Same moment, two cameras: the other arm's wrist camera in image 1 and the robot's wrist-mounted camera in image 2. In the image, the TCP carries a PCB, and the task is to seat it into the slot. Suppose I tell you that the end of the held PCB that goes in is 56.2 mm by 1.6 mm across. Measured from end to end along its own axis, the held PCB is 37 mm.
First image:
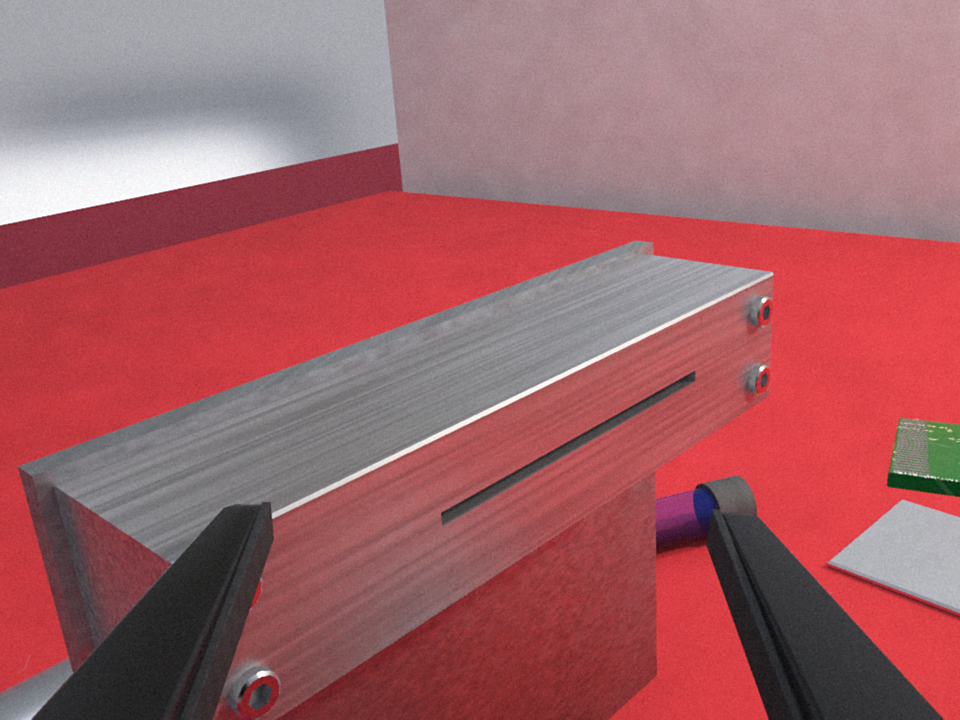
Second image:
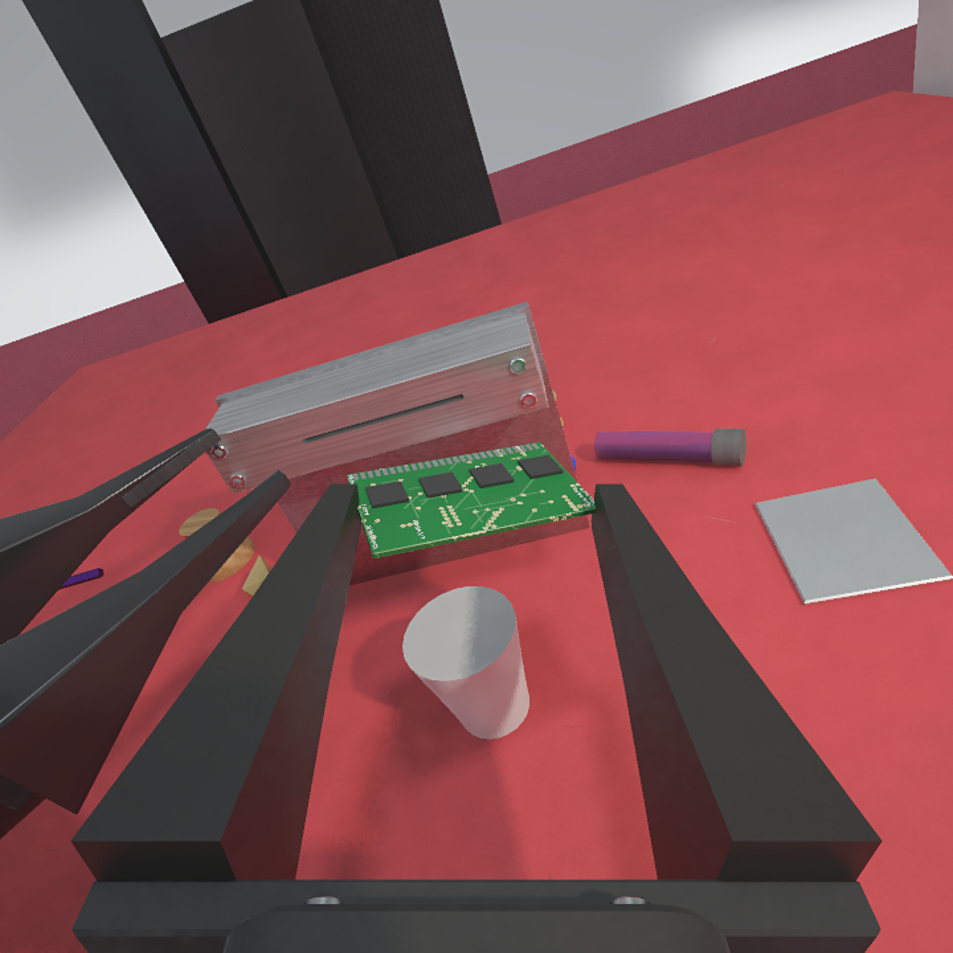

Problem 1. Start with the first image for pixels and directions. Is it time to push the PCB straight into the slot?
No. Swing the PCB's tail end 8° down in the image and 17° closer to the camera, pivoting on its leading end. Turn it 17° counterclockwise, as seen from its tail end. Move the PCB 10.2 mm down in the image and 21.2 mm closer to the camera. Then guide it straight in.
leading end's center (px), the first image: (893, 445)
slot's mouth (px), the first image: (586, 437)
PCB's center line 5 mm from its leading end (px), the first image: (935, 450)
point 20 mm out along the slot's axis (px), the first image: (712, 476)
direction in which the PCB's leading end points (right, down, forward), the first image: [-0.90, -0.10, 0.41]
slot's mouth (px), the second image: (381, 419)
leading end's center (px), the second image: (447, 459)
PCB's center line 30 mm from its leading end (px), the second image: (481, 515)
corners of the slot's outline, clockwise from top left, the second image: (303, 438), (460, 394), (462, 399), (306, 443)
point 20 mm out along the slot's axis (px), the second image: (374, 452)
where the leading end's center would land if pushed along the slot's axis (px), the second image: (450, 403)
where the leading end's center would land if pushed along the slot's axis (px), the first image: (678, 391)
